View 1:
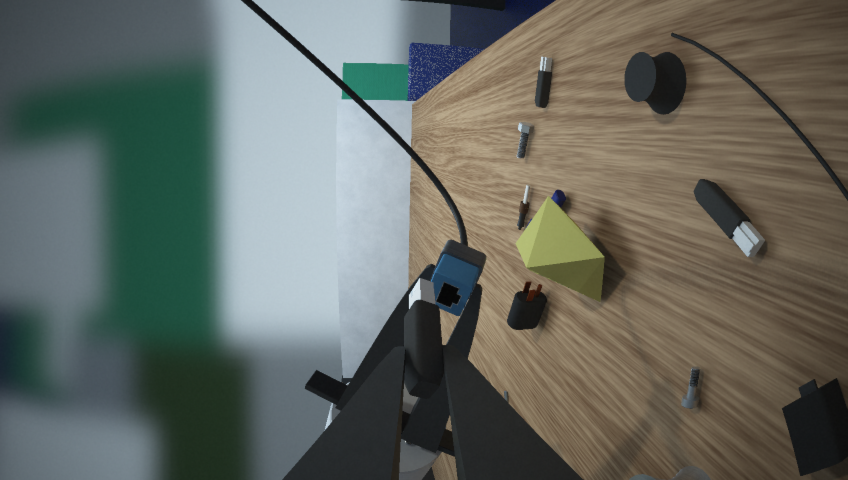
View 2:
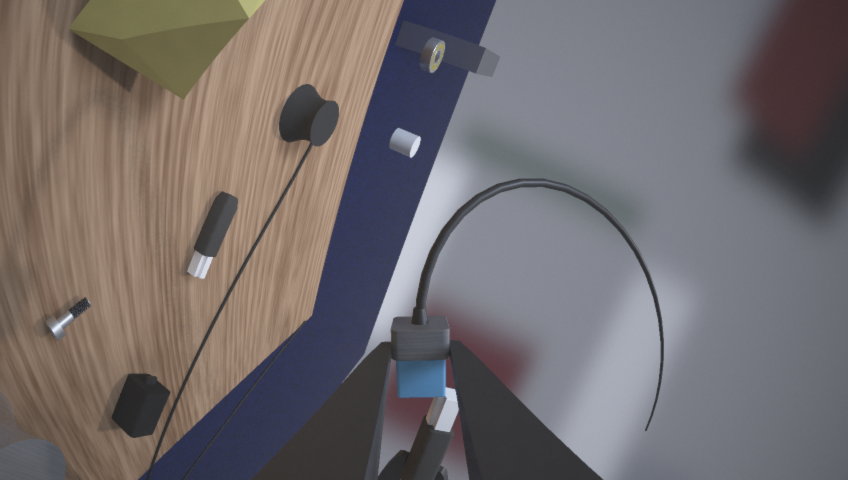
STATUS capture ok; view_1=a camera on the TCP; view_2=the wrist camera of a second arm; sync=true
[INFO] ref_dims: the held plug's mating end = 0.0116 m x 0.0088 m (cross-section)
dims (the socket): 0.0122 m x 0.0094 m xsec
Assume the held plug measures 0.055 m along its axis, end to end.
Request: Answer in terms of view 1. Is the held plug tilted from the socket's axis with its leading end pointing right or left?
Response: Left
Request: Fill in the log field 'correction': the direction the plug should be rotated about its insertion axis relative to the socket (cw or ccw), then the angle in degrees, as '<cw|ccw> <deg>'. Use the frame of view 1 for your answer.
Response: ccw 9.6
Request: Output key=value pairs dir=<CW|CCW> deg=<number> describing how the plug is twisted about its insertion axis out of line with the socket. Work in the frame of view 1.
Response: dir=CW deg=9.6
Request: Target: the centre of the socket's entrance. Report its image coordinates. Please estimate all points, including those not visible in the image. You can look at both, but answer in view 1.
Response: (447,295)
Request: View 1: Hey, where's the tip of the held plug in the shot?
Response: (421,288)
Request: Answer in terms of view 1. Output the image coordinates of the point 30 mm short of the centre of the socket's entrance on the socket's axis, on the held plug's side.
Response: (428,338)
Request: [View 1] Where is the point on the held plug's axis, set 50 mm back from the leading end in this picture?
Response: (423,379)
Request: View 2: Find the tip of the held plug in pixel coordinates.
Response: (451,393)
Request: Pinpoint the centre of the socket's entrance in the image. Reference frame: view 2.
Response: (421,388)
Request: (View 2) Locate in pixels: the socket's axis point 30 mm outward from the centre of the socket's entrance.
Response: (422,449)
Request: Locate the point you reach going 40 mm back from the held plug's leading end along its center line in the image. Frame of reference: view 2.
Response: (420,469)
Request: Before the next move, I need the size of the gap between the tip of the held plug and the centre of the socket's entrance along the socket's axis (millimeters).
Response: 2.8 mm
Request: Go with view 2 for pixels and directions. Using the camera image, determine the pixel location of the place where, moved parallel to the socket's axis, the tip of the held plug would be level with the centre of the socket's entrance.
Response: (451,387)
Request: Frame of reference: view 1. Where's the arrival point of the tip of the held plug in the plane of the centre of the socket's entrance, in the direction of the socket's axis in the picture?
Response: (422,285)
